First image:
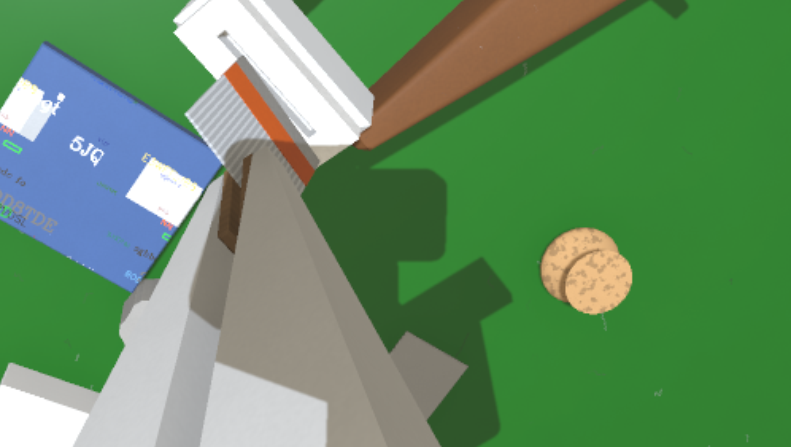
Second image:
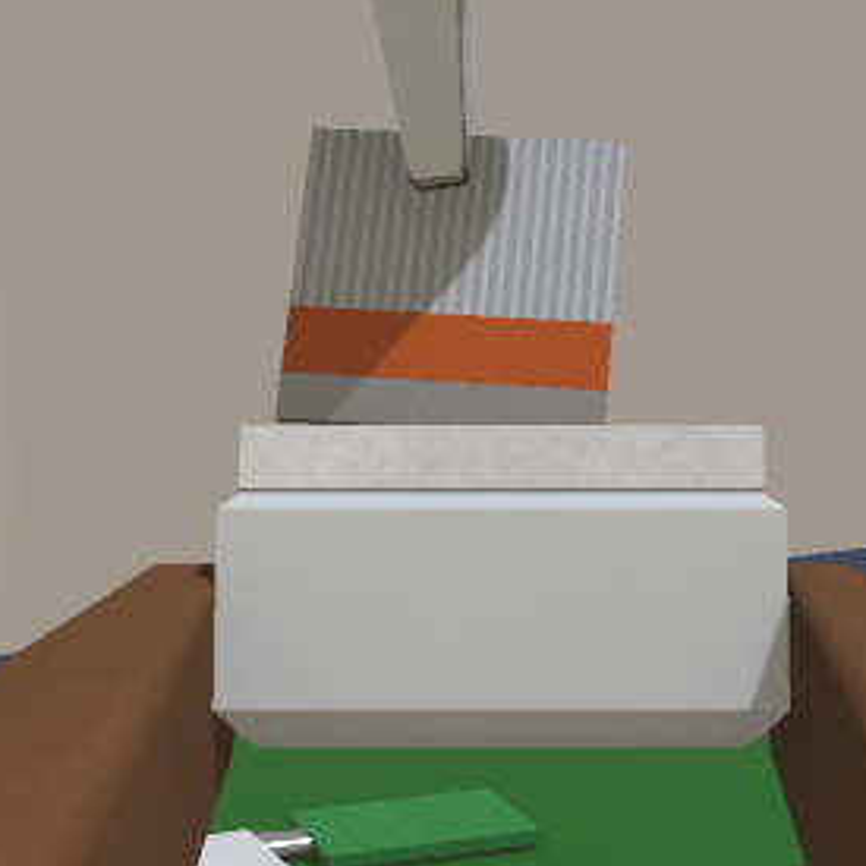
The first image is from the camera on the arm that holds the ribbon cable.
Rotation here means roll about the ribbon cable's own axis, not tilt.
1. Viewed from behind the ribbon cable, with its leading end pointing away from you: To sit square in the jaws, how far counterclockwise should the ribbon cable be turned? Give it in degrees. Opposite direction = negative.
1
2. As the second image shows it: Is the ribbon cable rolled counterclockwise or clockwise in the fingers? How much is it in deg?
1° counterclockwise
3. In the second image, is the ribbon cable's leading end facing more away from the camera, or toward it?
Toward
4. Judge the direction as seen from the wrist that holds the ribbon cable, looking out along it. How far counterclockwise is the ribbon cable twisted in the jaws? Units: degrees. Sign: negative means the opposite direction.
-1
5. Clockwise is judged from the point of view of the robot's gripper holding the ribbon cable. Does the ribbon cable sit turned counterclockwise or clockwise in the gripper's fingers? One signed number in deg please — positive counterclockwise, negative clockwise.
-1
